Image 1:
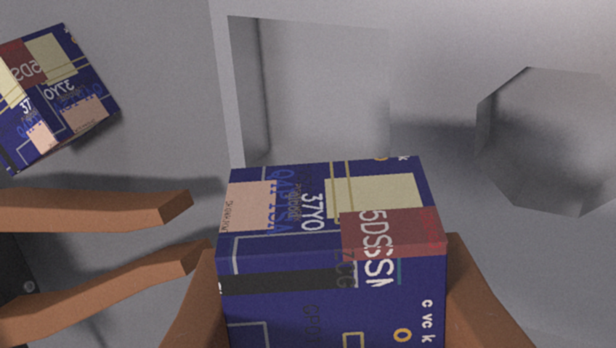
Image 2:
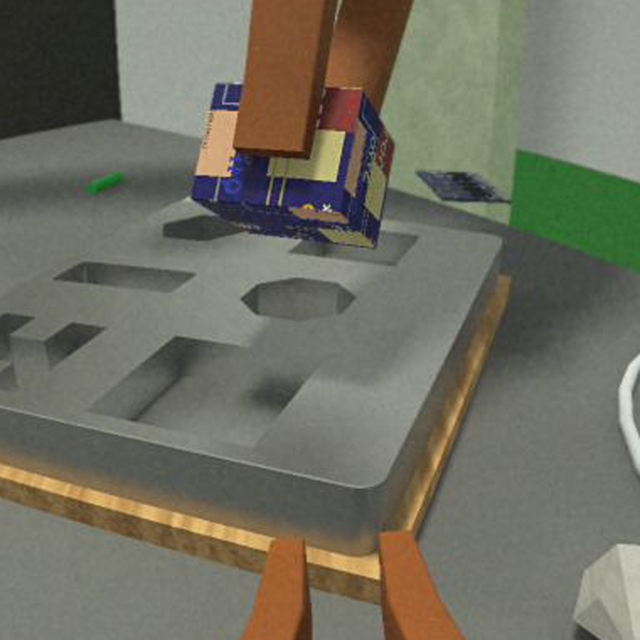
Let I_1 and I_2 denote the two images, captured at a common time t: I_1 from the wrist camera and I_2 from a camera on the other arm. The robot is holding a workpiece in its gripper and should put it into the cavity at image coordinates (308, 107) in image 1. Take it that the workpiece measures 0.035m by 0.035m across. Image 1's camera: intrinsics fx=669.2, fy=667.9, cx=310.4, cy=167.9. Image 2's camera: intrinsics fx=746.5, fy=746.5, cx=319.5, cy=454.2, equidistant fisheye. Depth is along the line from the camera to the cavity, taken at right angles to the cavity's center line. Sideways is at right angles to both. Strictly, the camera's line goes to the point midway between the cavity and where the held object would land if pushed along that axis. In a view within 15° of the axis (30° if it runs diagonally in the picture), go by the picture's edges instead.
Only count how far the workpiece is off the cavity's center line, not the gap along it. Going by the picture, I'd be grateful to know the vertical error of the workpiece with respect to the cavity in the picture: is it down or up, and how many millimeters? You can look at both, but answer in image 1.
Down, 24.3 mm
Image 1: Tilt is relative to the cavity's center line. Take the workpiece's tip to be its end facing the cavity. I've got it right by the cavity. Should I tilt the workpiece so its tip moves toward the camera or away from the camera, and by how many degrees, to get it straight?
Tip toward the camera, 21°
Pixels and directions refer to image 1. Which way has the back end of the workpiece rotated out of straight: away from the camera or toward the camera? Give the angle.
Toward the camera, 21°
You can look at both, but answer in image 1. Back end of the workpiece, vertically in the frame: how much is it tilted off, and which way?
21°, down
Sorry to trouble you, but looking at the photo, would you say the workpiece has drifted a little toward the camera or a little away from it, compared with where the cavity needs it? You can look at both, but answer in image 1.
toward
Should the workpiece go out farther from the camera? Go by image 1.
Yes
